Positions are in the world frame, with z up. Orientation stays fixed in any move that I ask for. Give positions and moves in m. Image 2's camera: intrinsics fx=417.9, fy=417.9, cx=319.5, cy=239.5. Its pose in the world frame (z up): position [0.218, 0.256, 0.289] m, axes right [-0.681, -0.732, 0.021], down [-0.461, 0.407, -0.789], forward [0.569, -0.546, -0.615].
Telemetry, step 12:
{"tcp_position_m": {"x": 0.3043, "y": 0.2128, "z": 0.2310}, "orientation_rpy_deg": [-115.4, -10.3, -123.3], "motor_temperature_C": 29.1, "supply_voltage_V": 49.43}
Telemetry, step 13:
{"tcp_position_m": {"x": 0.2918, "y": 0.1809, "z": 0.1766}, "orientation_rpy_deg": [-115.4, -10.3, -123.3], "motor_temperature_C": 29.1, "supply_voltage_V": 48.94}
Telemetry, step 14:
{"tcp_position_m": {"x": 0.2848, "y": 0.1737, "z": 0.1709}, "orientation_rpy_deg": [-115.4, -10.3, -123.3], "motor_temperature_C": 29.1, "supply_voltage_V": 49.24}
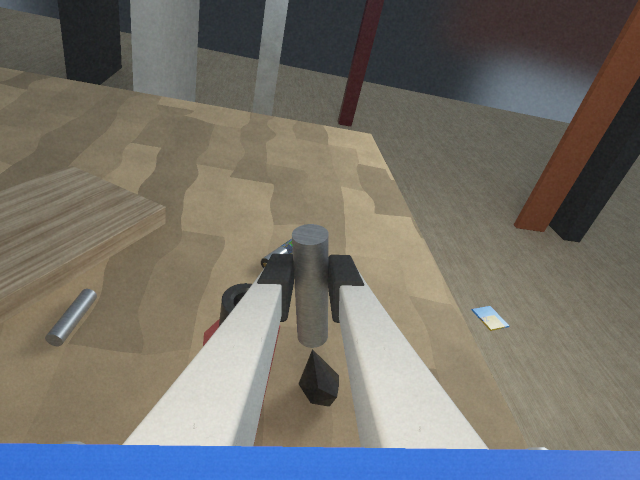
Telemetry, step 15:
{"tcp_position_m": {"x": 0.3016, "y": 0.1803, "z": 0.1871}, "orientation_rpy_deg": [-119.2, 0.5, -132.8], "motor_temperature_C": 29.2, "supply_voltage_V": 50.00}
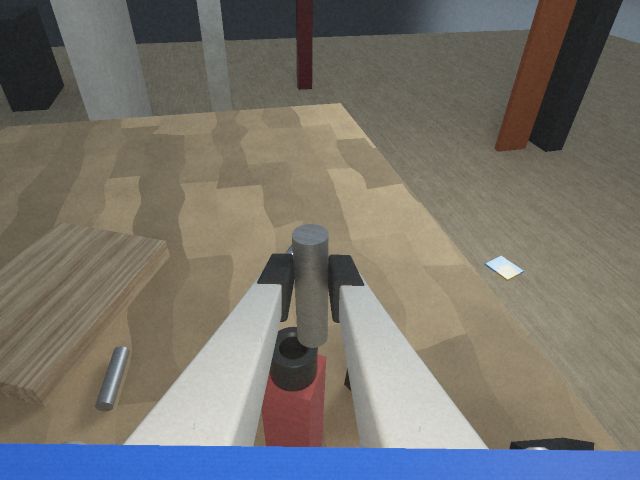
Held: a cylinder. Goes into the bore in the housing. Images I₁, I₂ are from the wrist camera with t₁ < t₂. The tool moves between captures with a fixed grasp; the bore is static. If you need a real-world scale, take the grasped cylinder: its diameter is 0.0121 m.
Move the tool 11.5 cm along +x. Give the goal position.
{"x": 0.4166, "y": 0.1803, "z": 0.1871}
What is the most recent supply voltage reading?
50.00 V
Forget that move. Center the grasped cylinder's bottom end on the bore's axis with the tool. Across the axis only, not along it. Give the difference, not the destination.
{"x": 0.0159, "y": -0.0025, "z": 0.0000}
